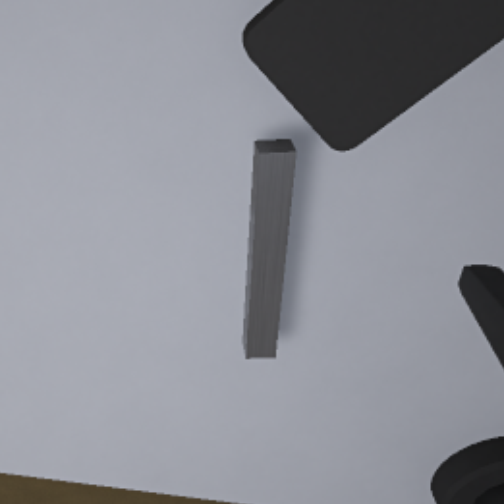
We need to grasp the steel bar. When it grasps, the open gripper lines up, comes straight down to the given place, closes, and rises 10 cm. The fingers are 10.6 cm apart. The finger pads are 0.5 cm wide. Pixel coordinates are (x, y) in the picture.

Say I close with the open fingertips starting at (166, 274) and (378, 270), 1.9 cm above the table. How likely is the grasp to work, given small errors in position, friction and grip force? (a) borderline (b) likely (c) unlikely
c
